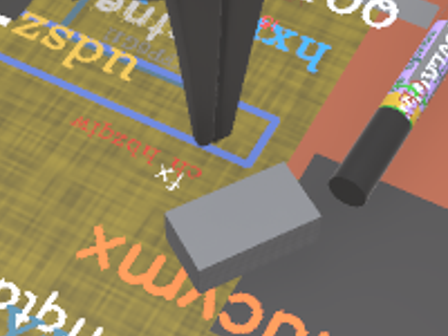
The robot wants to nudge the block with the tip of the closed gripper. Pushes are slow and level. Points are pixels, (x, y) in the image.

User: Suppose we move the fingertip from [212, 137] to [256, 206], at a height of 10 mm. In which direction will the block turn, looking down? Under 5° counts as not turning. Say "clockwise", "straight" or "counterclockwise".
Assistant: clockwise
